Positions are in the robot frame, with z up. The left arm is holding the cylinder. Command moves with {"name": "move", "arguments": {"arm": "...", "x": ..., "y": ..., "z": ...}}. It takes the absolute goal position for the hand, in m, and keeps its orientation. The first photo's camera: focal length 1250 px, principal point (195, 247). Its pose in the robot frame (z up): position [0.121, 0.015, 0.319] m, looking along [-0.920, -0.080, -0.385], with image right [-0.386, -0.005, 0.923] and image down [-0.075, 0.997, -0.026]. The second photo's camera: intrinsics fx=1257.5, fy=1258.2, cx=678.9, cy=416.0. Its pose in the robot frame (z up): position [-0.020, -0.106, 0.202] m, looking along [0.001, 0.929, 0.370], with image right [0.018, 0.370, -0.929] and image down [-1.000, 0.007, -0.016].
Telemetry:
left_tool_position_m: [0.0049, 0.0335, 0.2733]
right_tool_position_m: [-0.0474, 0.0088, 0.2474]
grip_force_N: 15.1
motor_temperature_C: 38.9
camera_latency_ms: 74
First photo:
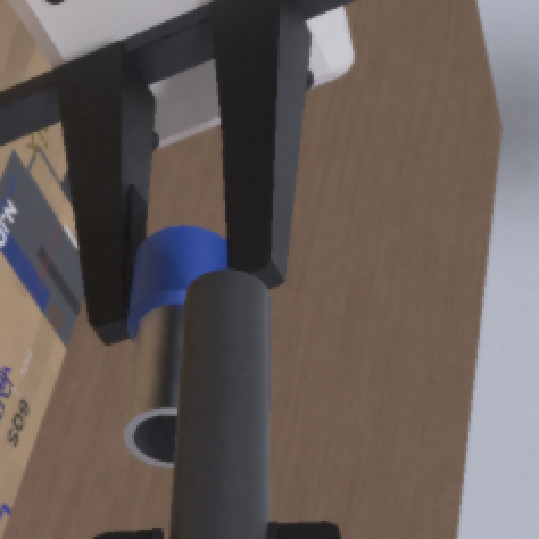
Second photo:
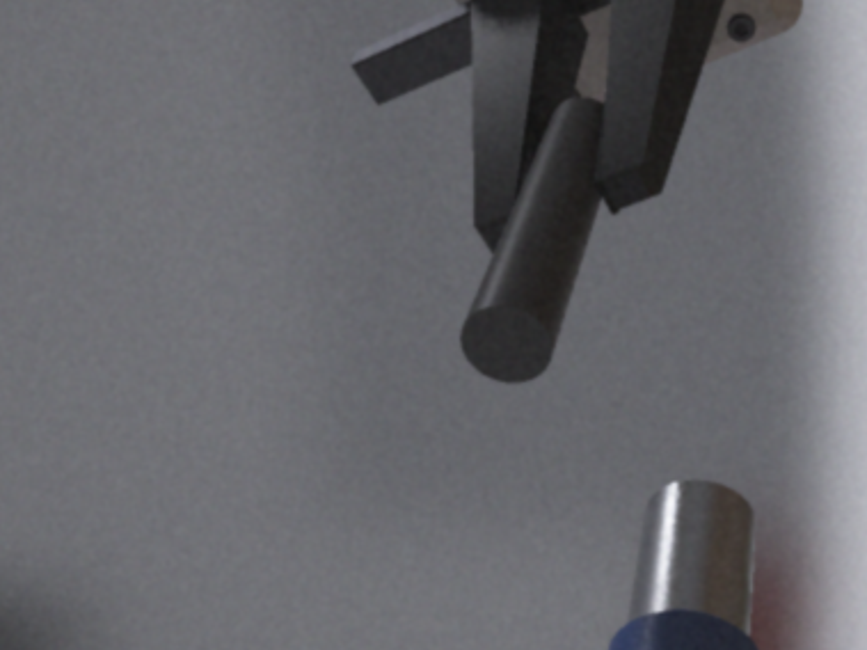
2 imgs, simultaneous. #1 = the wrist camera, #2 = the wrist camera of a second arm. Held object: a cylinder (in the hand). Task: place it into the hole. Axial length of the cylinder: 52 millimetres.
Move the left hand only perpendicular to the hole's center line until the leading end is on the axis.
{"name": "move", "arguments": {"arm": "left", "x": -0.0125, "y": 0.0529, "z": 0.2586}}
